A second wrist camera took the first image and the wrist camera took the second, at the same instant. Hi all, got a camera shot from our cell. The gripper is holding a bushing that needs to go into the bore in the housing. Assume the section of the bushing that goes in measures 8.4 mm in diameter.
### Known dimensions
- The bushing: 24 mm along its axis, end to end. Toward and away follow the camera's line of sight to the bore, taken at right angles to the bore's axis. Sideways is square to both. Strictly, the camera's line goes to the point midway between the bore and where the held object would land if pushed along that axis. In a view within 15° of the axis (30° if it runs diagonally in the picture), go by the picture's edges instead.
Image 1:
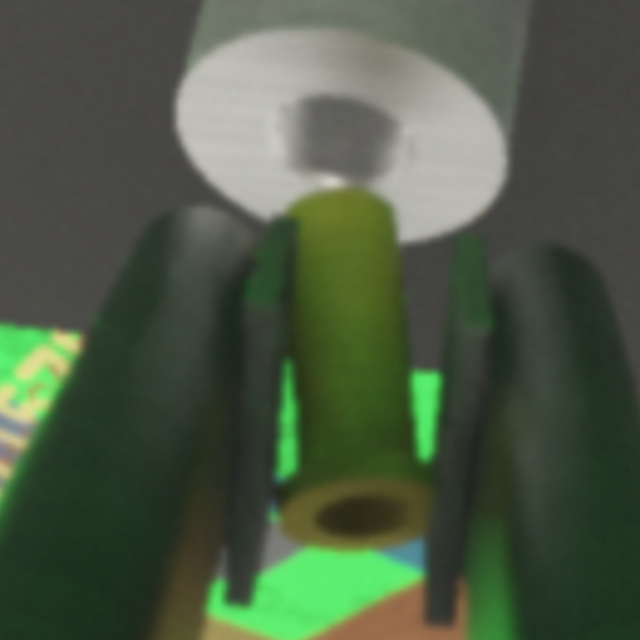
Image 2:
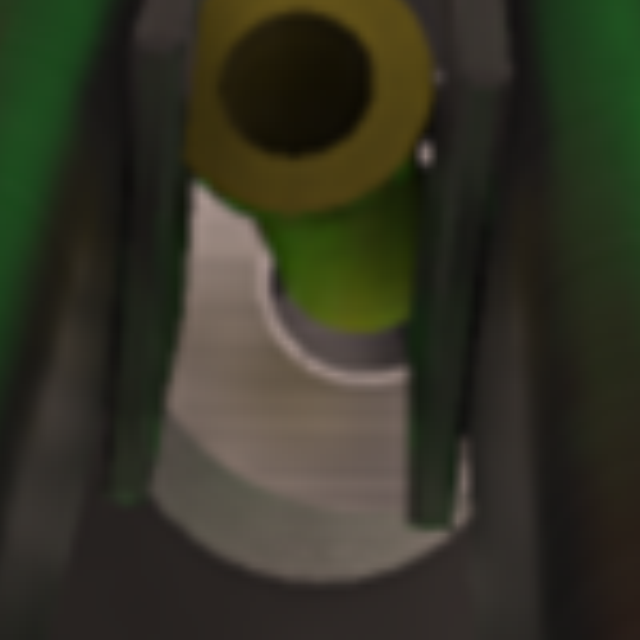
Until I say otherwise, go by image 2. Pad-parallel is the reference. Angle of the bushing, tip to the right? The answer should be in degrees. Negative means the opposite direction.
+9

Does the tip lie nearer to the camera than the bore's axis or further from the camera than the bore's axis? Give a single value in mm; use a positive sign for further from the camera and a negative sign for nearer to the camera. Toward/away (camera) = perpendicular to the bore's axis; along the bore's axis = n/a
-0.9

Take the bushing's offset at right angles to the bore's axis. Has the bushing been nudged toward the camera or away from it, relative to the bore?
Toward it

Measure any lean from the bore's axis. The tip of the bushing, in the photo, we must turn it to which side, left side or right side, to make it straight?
left

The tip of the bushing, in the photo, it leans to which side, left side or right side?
right
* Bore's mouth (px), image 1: (340, 144)
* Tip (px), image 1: (338, 221)
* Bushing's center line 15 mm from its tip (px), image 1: (353, 404)
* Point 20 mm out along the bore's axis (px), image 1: (292, 373)
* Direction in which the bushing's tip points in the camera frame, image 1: [-0.10, -0.88, 0.46]
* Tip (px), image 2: (360, 252)
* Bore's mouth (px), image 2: (364, 281)
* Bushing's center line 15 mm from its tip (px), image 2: (322, 151)
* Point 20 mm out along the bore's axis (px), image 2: (418, 166)
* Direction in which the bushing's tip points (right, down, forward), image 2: [0.09, 0.30, 0.95]
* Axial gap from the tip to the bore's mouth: 7.3 mm
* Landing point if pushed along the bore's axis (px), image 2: (343, 289)
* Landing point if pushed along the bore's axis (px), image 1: (354, 141)
